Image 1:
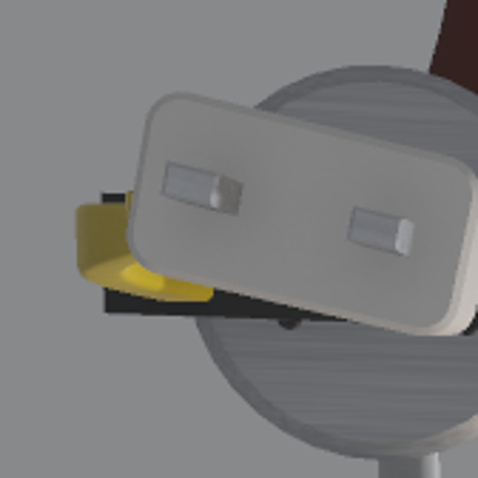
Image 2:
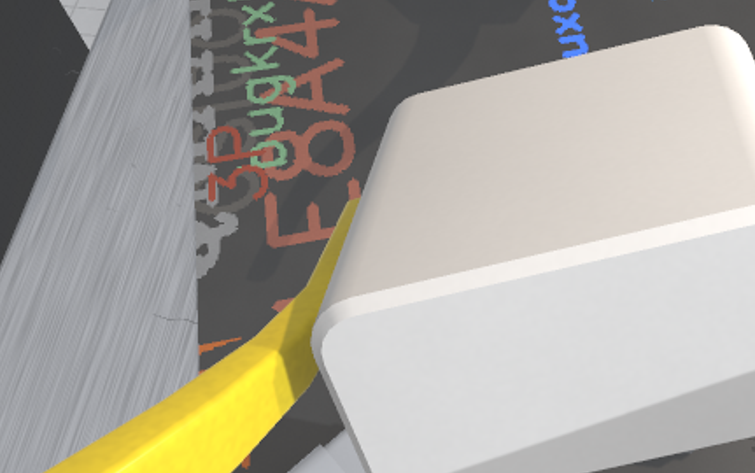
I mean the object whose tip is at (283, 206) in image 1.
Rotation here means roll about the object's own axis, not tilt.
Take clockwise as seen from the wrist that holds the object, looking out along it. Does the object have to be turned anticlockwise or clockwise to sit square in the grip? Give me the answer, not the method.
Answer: Clockwise
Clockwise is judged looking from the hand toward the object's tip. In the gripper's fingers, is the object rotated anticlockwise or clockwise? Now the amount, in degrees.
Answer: 11° anticlockwise
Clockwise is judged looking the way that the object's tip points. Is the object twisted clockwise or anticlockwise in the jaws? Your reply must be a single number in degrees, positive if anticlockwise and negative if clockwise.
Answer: 11
